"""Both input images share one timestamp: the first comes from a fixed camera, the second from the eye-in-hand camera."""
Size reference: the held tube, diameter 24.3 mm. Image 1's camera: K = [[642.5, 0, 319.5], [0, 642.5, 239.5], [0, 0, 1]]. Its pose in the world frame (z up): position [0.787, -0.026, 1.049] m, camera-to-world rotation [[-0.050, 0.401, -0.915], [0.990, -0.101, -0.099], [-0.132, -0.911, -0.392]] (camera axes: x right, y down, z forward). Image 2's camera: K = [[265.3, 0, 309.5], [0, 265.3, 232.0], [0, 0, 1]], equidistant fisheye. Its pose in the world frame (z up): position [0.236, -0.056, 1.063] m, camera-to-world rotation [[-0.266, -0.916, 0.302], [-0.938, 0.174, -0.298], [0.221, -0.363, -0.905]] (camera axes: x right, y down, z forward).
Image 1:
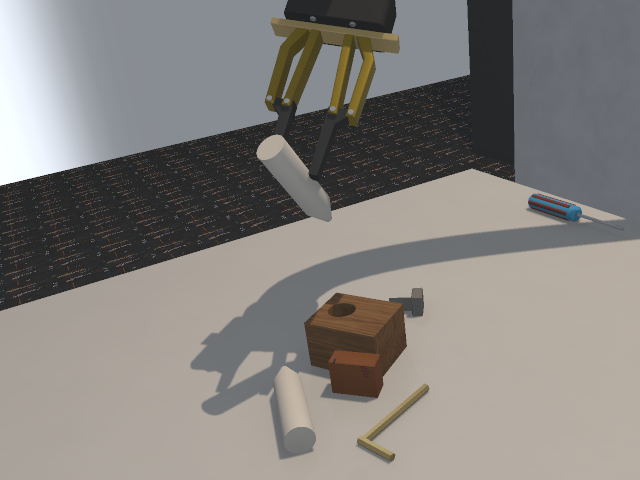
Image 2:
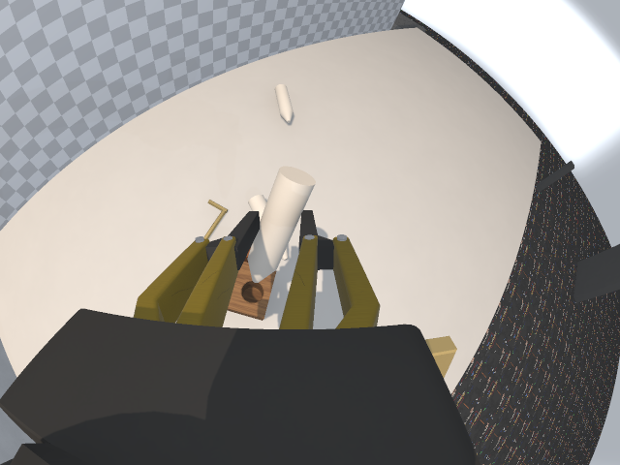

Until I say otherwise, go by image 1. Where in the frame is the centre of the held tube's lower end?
(328, 219)

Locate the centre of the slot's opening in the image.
(341, 309)

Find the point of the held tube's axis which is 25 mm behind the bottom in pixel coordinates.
(314, 202)

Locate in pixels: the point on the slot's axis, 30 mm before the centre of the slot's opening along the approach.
(337, 279)

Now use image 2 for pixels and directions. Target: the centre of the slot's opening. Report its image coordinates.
(252, 291)

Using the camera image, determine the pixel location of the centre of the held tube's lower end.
(255, 280)

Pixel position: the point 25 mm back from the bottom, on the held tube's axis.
(264, 258)

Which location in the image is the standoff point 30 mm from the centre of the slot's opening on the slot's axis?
(252, 287)

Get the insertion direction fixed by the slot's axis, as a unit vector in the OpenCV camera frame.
[-0.22, 0.36, 0.91]

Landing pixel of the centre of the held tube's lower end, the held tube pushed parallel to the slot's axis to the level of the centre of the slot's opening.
(253, 294)

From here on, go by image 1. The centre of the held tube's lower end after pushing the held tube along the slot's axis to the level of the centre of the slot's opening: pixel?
(340, 307)

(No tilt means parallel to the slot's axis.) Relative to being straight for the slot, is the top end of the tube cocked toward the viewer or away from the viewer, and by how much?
Toward the viewer, 27°

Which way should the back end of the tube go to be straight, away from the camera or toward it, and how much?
Away from the camera, 27 degrees.

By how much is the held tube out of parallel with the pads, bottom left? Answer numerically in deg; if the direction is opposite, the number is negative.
-23

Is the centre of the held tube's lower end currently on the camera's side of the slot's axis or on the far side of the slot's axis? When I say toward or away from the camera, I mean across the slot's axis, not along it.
far side

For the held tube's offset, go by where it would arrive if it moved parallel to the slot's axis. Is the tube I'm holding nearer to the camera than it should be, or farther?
It's farther than it should be.

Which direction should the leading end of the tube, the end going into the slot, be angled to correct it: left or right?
left

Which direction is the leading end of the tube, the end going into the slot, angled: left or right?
right

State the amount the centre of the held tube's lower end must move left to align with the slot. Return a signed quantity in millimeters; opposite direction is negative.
0

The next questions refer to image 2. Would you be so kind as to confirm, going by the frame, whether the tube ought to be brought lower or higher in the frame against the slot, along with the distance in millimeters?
Higher, 3 mm

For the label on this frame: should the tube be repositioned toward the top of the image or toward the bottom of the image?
Top

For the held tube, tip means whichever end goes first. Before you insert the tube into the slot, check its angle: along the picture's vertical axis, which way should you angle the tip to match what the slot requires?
Up

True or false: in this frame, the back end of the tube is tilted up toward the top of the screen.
True
